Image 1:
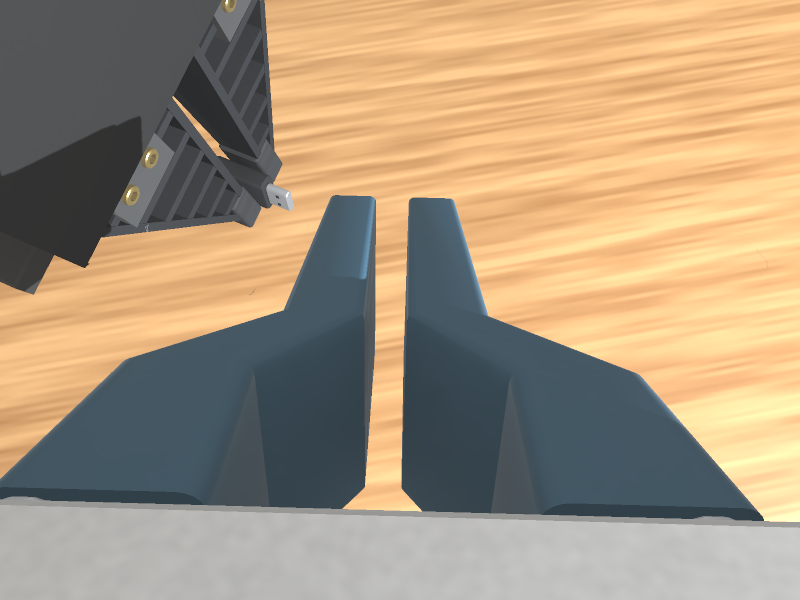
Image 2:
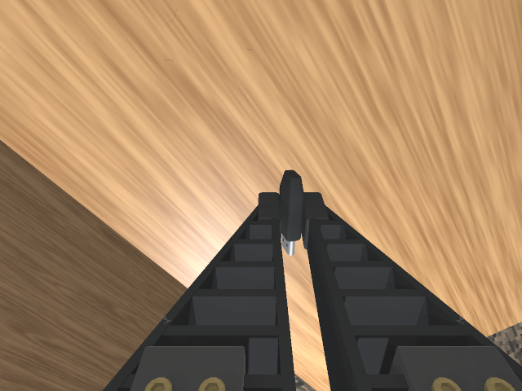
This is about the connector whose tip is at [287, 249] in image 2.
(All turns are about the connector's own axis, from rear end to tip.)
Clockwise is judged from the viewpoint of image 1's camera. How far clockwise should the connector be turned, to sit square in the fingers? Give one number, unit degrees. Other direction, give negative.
-17
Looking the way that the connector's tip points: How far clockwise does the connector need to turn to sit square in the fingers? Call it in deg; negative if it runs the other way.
17
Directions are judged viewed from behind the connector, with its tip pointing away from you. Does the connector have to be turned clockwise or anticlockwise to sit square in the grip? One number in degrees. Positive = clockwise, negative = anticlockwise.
17
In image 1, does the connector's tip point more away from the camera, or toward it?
Toward
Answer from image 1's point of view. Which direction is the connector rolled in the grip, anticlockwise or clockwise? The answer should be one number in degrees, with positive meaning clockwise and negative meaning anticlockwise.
17
